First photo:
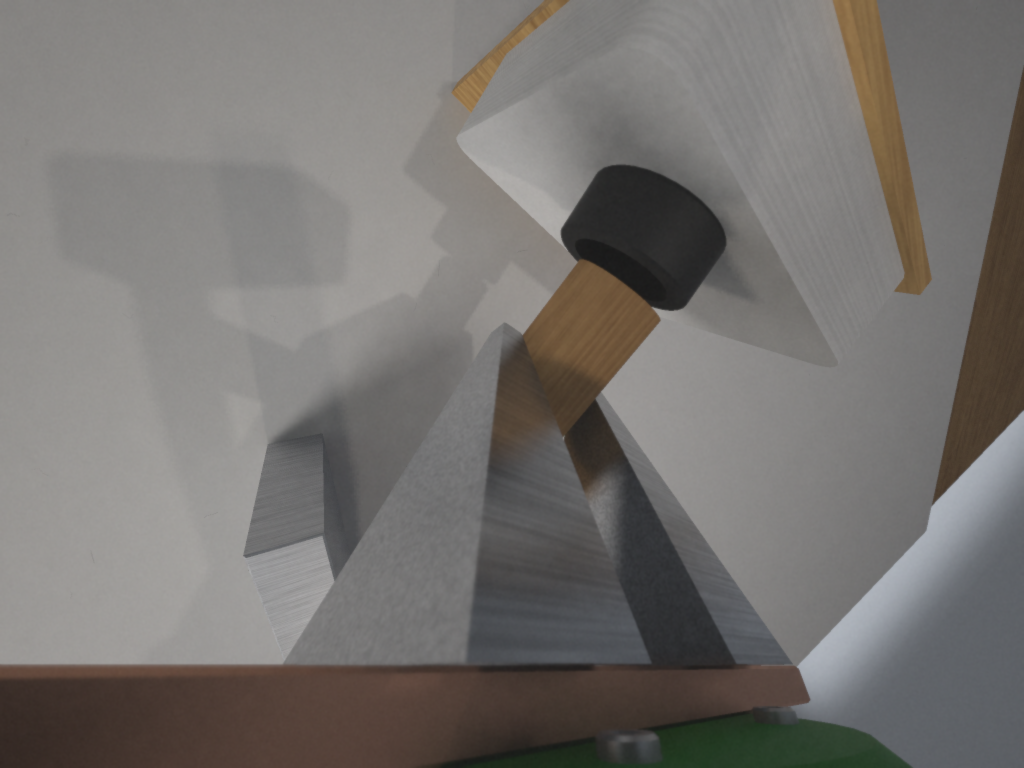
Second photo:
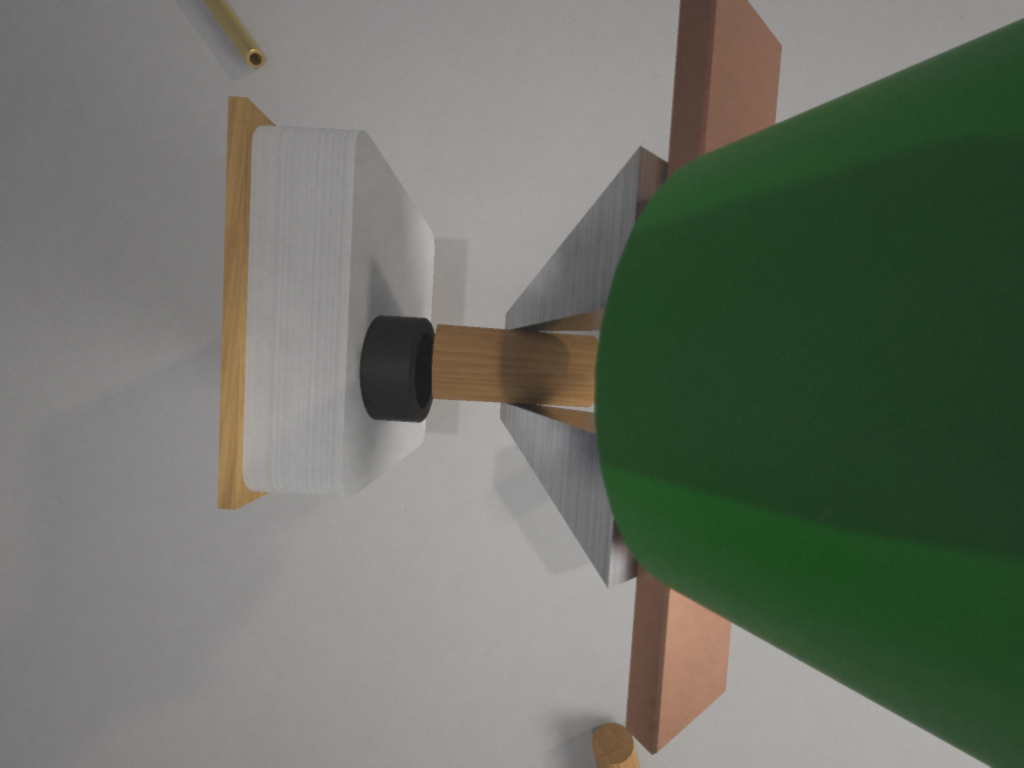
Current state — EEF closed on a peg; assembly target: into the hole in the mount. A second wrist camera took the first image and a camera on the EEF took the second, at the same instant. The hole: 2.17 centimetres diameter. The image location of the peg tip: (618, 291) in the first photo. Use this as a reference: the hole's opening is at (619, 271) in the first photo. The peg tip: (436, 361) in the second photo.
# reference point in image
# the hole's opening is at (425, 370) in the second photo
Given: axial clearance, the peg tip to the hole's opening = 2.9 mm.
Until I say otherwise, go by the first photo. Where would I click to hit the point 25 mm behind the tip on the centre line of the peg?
(545, 383)
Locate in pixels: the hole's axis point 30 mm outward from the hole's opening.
(538, 392)
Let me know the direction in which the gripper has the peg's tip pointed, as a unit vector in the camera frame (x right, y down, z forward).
[0.60, -0.77, -0.20]
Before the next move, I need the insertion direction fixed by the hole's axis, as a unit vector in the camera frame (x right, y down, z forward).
[0.55, -0.83, -0.10]
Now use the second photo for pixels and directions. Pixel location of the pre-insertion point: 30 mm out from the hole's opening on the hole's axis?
(531, 377)
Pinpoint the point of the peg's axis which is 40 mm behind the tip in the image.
(574, 370)
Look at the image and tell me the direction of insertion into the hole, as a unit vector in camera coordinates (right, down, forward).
[-1.00, -0.06, 0.02]
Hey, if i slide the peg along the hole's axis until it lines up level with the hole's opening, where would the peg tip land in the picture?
(425, 361)
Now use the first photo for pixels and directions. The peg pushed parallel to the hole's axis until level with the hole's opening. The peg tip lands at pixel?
(627, 279)
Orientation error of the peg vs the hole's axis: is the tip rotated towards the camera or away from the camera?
towards
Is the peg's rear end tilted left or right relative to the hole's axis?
left
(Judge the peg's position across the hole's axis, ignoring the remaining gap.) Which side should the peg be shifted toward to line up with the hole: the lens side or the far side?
the lens side
